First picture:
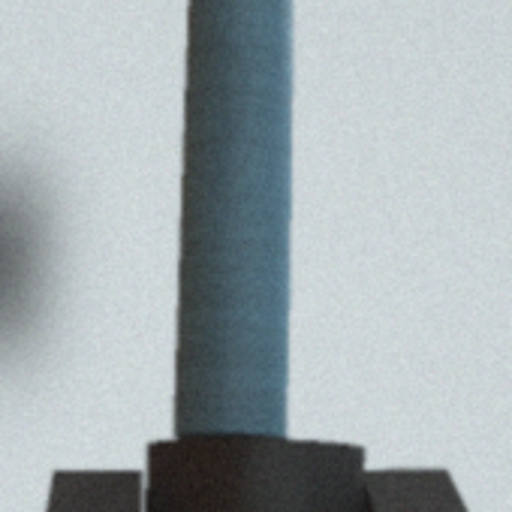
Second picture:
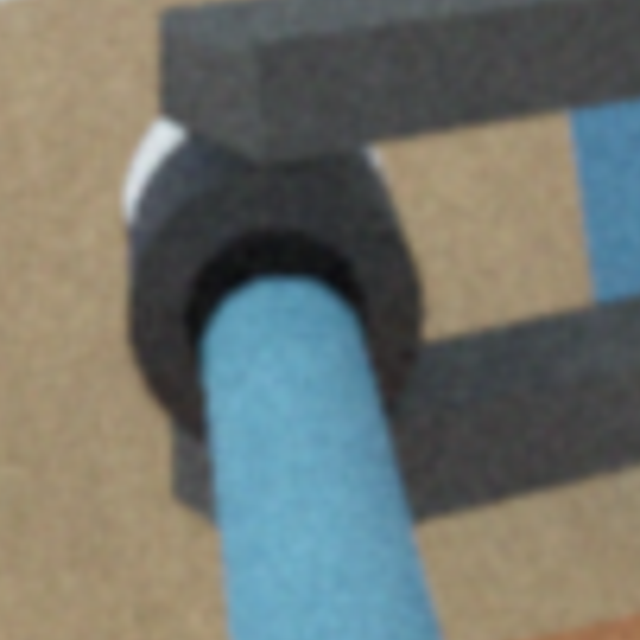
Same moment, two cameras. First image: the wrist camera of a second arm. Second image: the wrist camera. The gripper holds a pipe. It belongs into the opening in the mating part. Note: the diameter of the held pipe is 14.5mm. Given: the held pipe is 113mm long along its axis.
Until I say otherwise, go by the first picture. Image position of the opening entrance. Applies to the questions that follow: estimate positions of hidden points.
(256, 446)
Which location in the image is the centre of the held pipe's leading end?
(229, 437)
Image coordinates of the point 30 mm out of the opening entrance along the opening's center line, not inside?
(260, 216)
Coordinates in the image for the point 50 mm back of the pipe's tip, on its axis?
(239, 63)
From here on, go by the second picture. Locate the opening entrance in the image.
(276, 317)
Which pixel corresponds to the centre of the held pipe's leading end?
(283, 356)
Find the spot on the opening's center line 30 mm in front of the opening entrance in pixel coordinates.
(295, 428)
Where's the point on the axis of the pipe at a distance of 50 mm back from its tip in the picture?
(321, 565)
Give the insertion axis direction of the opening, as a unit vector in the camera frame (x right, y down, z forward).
[-0.05, -0.34, 0.94]
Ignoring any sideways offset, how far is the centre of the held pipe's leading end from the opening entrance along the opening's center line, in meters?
0.0011 m
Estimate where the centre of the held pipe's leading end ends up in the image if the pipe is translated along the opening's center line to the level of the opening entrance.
(283, 352)
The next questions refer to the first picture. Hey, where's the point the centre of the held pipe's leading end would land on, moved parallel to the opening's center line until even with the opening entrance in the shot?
(229, 445)
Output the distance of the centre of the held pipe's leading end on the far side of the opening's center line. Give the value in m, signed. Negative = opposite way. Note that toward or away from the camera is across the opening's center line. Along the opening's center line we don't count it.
-0.0008
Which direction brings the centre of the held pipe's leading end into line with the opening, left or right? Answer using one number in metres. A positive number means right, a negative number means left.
+0.0033
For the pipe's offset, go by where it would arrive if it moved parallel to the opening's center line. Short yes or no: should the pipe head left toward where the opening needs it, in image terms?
No
